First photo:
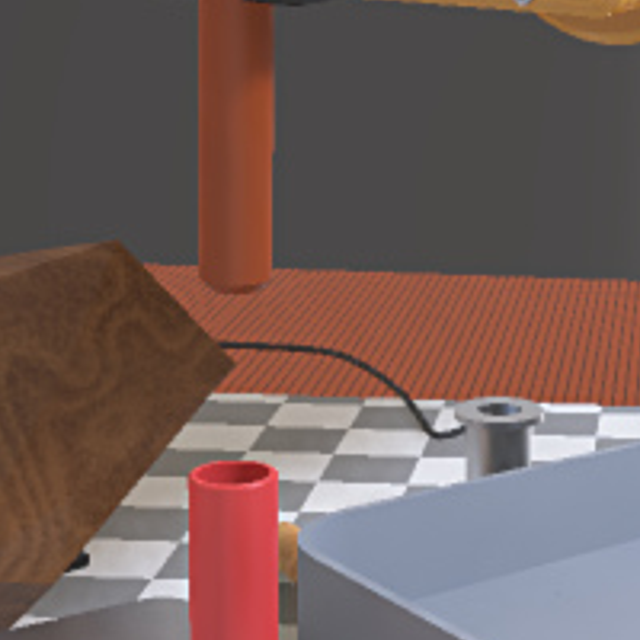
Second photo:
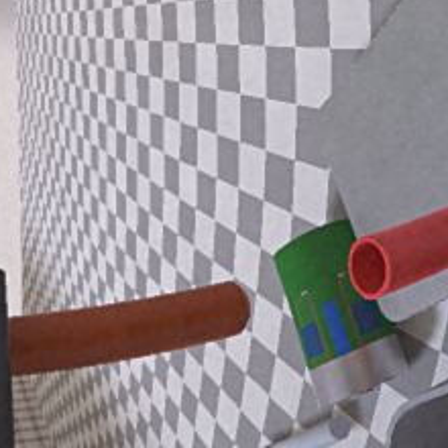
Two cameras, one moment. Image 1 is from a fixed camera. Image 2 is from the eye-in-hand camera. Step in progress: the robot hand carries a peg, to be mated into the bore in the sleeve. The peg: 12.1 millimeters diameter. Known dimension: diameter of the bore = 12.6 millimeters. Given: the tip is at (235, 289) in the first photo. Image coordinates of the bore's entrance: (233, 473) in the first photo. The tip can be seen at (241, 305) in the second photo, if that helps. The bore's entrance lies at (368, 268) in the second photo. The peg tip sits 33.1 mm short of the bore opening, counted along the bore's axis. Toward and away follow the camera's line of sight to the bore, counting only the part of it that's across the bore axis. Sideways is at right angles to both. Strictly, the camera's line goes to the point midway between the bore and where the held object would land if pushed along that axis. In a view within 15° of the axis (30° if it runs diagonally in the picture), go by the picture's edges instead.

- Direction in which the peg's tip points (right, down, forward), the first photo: [-0.04, 0.98, 0.18]
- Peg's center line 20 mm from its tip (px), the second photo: (152, 325)
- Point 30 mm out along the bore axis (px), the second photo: (259, 301)
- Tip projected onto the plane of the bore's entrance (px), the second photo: (361, 269)
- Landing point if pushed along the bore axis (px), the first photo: (237, 477)
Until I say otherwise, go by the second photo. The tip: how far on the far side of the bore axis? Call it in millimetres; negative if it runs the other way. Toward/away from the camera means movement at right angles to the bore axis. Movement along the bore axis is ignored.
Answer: +2.4
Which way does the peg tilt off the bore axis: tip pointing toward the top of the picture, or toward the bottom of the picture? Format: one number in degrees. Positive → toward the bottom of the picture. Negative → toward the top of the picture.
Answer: -0.2
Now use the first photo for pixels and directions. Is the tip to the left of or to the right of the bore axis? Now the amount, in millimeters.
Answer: 0.6 mm right
